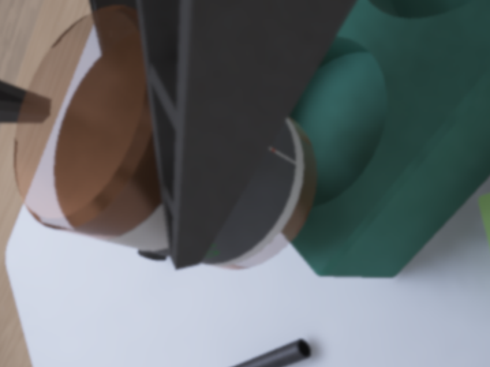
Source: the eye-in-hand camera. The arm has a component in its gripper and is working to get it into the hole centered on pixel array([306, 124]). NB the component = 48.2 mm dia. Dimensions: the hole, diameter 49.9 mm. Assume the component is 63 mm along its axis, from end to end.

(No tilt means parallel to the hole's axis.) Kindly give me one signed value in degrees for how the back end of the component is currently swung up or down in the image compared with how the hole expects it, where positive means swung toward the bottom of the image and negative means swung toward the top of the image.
-10°
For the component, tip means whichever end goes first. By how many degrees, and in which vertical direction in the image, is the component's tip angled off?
10° down
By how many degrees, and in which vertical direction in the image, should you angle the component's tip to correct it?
10° up
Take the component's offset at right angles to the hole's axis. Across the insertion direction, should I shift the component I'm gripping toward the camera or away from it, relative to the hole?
I should shift it toward the camera.
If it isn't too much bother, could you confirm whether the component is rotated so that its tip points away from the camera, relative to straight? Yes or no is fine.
Yes
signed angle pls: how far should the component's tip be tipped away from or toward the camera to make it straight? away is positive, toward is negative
-8°
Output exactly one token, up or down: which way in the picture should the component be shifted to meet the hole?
up
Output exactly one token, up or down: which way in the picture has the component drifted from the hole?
down
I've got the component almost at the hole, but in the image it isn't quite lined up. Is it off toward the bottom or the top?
bottom
